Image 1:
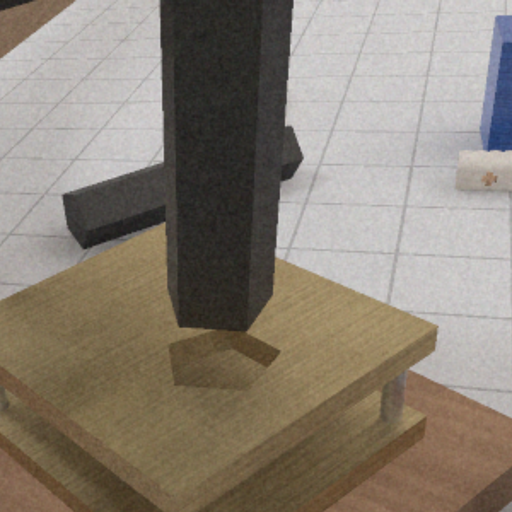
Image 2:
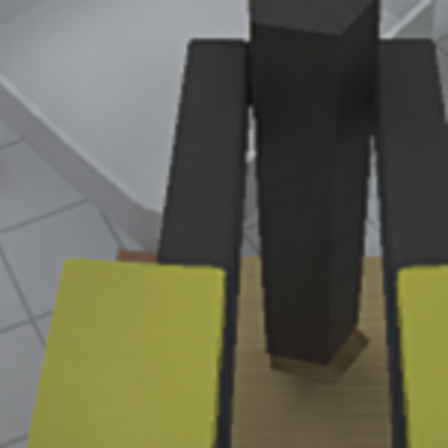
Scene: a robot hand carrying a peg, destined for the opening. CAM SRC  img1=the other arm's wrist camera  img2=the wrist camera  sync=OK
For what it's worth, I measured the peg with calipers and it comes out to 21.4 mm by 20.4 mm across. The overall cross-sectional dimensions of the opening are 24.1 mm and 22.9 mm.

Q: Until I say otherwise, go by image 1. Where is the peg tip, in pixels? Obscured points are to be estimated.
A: [217, 302]
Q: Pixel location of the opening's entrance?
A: [220, 358]
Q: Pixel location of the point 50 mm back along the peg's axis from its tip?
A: [222, 49]
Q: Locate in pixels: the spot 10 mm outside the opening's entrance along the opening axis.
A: [218, 317]
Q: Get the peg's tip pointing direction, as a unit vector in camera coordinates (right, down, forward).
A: [0.05, 0.74, 0.67]
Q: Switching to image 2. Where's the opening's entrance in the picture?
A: [315, 342]
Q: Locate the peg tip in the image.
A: [306, 327]
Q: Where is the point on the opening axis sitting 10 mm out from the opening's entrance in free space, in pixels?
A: [315, 323]
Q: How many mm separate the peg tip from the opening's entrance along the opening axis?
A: 11.8 mm
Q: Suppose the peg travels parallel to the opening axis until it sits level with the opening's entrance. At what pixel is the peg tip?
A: [307, 349]
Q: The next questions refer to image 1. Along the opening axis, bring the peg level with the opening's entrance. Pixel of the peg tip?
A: [220, 350]
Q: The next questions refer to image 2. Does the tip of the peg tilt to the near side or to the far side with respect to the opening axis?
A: Near side
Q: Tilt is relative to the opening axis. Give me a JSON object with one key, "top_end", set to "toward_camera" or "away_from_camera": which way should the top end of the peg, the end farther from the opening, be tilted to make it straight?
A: {"top_end": "toward_camera"}
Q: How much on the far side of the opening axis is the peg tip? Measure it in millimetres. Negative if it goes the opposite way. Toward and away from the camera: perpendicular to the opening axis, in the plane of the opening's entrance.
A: -2.0
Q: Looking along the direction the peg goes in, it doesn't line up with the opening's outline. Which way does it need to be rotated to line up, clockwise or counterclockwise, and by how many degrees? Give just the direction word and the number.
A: clockwise 4.5
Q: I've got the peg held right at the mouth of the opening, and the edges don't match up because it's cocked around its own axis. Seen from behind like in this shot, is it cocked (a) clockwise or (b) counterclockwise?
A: b
